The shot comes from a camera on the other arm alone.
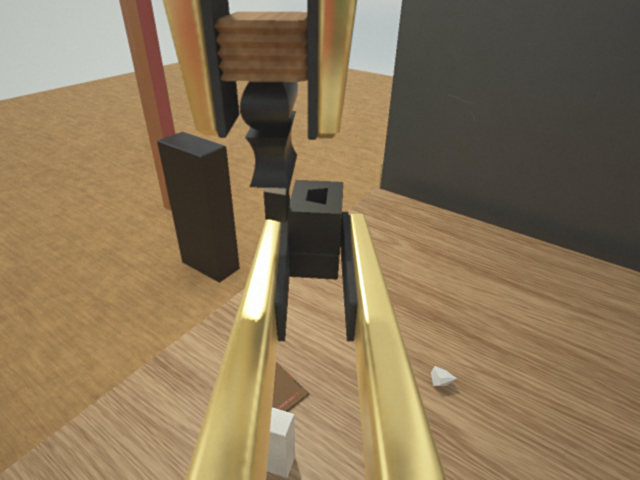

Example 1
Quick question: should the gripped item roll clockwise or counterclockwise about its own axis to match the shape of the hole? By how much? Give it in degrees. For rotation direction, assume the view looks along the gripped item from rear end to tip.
Clockwise, 2°
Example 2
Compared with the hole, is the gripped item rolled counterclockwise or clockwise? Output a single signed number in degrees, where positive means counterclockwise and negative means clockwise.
2
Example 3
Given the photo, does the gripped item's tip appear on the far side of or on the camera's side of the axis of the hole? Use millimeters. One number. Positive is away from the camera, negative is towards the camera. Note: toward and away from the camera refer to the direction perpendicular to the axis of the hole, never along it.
-10.8
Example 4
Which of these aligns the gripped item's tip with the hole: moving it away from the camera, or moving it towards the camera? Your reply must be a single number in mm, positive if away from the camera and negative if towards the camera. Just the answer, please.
10.8
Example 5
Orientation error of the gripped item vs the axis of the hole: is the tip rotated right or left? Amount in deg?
0°
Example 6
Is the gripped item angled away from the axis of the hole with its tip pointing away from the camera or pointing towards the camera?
Towards
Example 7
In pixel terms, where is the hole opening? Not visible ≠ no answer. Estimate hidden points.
(316, 195)
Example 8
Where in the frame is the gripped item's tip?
(277, 214)
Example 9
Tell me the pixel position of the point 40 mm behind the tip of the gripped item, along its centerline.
(269, 52)
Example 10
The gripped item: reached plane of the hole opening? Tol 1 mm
Yes
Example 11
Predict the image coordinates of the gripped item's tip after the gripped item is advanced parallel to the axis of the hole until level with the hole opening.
(277, 215)
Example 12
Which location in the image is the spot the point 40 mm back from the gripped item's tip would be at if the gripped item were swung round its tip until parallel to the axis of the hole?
(269, 54)
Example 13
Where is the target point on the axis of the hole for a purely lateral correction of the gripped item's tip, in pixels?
(316, 194)
